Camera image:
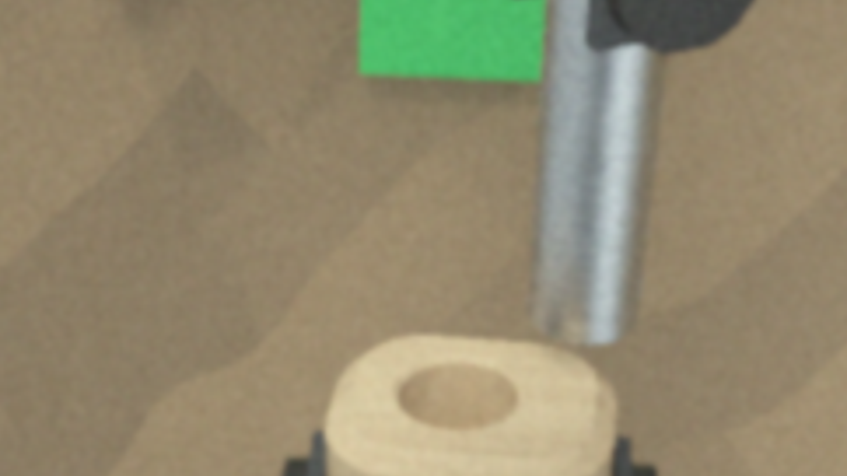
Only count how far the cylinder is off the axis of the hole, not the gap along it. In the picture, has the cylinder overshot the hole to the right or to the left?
It has overshot to the right.
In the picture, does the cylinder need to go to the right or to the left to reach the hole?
It needs to go to the left.
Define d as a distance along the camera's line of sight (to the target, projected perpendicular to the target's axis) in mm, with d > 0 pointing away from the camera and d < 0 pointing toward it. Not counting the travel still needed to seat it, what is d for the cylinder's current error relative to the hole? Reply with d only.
9
